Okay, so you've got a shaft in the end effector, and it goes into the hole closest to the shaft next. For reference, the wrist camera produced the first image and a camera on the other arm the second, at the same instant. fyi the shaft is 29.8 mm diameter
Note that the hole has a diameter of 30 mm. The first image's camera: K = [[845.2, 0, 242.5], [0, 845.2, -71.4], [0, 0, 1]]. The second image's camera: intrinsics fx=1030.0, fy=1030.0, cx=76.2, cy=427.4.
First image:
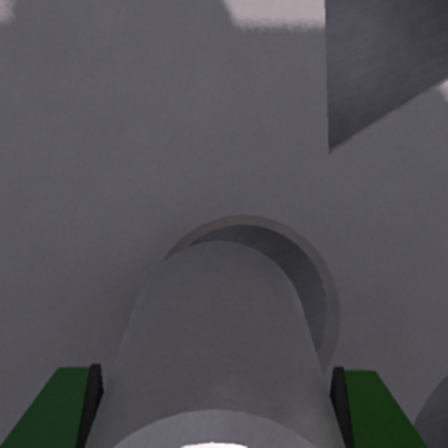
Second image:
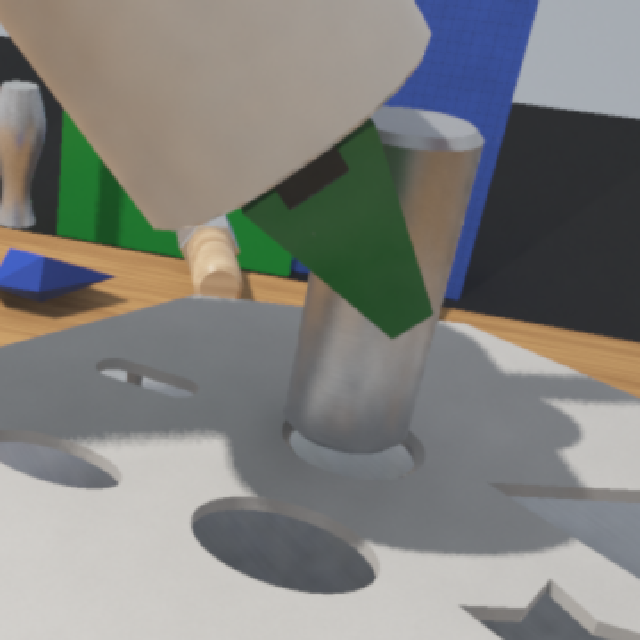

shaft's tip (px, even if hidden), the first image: [218, 328]
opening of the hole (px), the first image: [243, 315]
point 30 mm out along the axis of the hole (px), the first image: [248, 382]
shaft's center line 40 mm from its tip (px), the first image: [216, 431]
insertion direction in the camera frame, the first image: [-0.02, 0.14, 0.99]
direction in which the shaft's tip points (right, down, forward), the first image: [-0.02, 0.14, 0.99]
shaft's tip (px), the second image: [343, 426]
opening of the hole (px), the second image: [352, 441]
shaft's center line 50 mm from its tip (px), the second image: [387, 229]
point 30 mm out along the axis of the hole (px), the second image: [379, 327]
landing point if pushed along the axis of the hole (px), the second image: [342, 431]
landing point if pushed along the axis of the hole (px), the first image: [218, 325]
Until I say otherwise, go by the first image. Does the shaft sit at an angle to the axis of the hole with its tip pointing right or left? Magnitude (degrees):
0 deg
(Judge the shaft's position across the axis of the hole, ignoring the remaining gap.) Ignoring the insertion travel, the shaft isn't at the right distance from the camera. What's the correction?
Bring it closer to the camera.
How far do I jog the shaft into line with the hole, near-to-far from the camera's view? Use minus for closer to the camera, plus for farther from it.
-1.4 mm
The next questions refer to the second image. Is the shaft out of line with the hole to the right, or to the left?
left
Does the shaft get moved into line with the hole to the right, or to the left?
right
